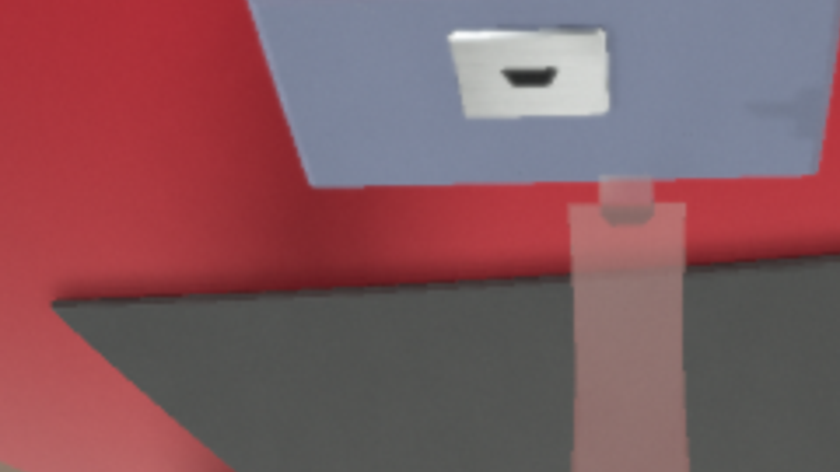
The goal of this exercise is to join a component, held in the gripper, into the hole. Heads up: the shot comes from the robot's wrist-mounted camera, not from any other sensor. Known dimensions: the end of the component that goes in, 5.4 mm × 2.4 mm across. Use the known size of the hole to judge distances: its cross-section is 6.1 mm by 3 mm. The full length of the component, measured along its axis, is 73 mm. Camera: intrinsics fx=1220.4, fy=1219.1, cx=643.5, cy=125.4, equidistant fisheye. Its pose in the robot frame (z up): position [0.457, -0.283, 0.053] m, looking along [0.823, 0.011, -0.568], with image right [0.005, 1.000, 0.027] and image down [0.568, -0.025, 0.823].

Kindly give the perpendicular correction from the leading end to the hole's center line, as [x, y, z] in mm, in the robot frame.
[-5.4, -9.9, -0.6]
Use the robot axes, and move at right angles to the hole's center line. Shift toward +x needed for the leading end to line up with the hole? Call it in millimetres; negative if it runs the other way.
-5.4
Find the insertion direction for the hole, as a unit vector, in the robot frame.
[0.10, 0.00, -0.99]
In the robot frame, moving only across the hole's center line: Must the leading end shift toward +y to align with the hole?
No
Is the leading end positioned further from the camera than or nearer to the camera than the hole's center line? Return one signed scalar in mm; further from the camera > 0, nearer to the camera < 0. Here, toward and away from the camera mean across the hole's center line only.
4.9
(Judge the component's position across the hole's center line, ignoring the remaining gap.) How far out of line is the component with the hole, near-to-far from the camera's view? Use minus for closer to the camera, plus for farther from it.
+4.9 mm
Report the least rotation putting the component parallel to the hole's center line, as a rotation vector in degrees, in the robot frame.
[0, 1, 0]
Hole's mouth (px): [530, 77]
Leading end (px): [626, 181]
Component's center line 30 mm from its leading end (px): [630, 442]
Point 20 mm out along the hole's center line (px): [523, 232]
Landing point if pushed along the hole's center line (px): [625, 109]
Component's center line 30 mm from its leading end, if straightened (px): [632, 444]
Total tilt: 1°
